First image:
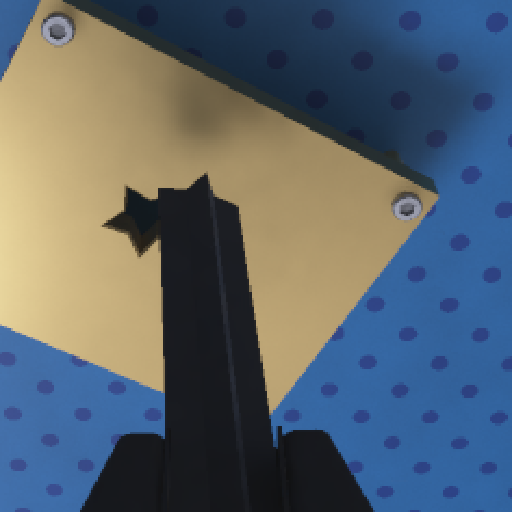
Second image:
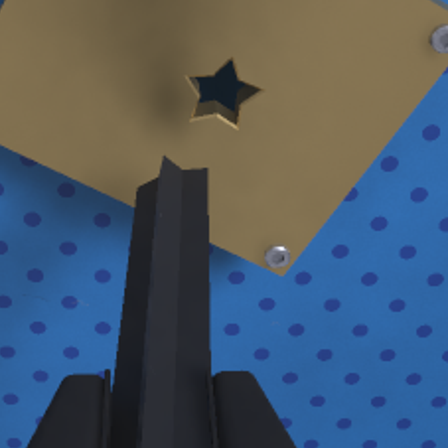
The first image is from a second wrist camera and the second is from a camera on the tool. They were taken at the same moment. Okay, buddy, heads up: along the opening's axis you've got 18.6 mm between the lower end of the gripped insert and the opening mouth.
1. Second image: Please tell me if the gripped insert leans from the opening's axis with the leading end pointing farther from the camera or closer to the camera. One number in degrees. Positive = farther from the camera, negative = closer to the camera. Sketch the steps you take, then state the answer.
Leading end at (176, 187)
50 mm back along its center line: (169, 324)
If it were straight, that would be at (184, 333)
The difference has a component of 9.6 px closer to the camera
At about 4.31 px/mm, that's 9.6 / 4.31 = 2.2 mm
Its back end leans asin(2.2 / 50) = 3° that way, so its leading end points farther from the camera
=> +3

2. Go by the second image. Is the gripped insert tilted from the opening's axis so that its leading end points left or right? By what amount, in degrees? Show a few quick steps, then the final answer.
Leading end at (176, 187)
50 mm back along its center line: (169, 324)
If it were straight, that would be at (184, 333)
The difference has a component of 14.0 px left
At about 5.55 px/mm, that's 14.0 / 5.55 = 2.5 mm
Its back end leans asin(2.5 / 50) = 3° that way, so its leading end points right
=> 3° right

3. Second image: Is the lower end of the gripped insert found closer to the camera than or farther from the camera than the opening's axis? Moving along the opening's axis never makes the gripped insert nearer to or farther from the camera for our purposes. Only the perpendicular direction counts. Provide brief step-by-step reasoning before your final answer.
The second image: leading end at (176, 187), opening at (222, 95)
The first image: leading end at (194, 207), opening at (146, 220)
Let g be the gap along the axis, d the offset away from the second image's camera, and s the offset to the right in the second image
s ≈ -13.0 mm
In the second image it looks 18.9 mm out along the axis: 0.44 g + 0.89 d + 0.06 s = 18.9
In the first image it looks -3.6 mm out along the axis: 0.52 g - 0.83 d + 0.21 s = -3.6
Solving: g = 18.8 mm, d = 12.8 mm
=> Farther

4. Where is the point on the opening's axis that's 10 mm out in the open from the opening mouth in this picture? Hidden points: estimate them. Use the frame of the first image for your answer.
(143, 244)

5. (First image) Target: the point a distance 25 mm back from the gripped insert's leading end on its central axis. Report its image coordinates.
(200, 280)

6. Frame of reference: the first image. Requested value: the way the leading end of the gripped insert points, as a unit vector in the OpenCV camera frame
[-0.07, -0.54, 0.84]

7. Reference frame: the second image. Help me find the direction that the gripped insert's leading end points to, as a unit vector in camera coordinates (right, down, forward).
[0.04, -0.47, 0.88]

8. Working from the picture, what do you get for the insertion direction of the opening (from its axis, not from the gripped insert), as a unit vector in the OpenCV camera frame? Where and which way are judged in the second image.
[-0.02, -0.50, 0.86]

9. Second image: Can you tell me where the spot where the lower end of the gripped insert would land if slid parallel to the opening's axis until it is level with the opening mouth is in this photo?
(173, 148)

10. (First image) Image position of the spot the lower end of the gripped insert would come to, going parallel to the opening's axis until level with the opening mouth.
(195, 165)

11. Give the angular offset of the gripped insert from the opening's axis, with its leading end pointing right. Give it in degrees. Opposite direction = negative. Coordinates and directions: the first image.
-3
